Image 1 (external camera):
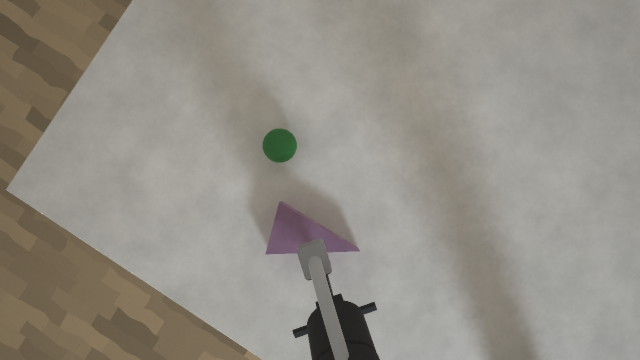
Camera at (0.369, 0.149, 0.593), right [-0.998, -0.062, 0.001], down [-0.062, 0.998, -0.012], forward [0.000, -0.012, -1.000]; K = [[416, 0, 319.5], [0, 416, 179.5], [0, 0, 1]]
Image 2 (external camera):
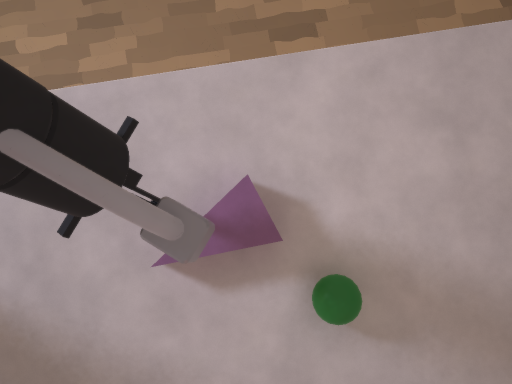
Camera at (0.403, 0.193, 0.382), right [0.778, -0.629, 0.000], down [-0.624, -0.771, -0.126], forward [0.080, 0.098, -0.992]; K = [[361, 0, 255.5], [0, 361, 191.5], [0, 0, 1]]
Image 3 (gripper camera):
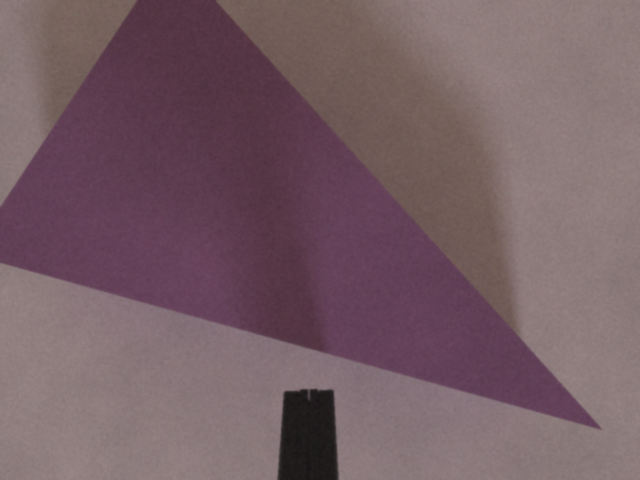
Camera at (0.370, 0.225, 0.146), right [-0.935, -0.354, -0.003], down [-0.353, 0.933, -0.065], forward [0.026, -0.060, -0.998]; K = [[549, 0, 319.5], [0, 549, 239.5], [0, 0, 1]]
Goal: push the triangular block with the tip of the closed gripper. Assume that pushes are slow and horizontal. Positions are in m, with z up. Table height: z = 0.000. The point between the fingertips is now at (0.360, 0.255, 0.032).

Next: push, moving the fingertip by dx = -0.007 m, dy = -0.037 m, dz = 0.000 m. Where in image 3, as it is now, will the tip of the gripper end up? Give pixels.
(406, 273)

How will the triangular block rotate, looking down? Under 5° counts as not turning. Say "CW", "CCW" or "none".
CCW
